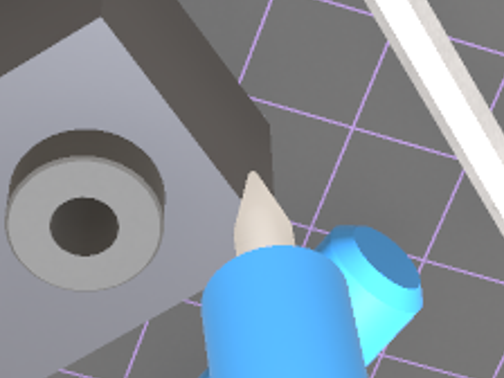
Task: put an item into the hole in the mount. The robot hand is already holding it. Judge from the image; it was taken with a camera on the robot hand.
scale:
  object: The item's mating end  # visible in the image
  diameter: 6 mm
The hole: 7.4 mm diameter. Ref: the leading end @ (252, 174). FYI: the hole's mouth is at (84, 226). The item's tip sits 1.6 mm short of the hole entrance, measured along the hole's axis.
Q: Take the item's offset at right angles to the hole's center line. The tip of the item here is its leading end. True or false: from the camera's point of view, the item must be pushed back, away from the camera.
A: True
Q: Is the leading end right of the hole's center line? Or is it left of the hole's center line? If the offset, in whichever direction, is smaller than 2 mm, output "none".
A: Right
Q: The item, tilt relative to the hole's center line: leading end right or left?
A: Left
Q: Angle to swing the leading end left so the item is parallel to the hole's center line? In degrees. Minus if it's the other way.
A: -6
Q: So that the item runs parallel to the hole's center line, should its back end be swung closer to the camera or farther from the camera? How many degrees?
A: 9 degrees closer
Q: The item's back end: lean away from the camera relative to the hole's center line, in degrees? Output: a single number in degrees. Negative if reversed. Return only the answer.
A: +9
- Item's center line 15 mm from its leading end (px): (269, 271)
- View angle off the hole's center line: 32 degrees
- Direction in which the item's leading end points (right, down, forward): [-0.11, -0.58, 0.81]
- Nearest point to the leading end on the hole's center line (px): (83, 234)
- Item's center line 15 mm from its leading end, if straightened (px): (256, 252)
